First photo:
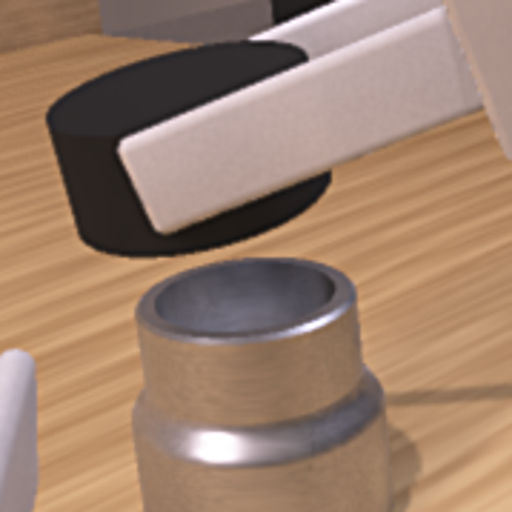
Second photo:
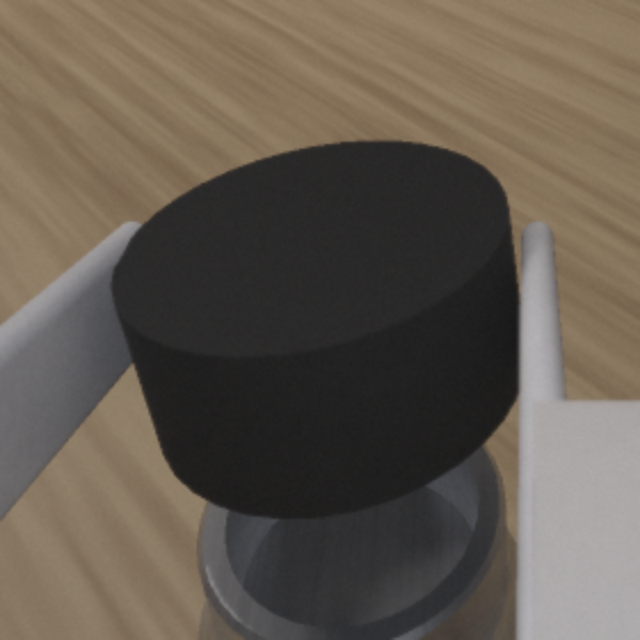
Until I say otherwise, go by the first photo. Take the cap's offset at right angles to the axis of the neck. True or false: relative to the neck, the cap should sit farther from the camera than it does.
False
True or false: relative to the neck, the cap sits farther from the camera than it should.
True
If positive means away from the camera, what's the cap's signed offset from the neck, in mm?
+0.6 mm
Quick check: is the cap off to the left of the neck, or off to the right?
It's off to the left.
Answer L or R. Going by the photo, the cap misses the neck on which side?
L
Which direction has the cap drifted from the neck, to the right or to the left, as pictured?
It has drifted to the left.
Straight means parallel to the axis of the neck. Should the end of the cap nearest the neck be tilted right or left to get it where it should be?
left
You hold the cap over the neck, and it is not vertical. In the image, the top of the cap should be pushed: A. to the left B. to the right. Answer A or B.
B
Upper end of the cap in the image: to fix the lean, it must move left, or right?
right
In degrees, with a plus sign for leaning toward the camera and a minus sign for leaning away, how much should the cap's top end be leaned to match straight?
-4.7°
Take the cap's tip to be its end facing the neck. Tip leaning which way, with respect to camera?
Away from the camera.
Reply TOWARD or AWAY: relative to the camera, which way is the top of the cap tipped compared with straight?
TOWARD
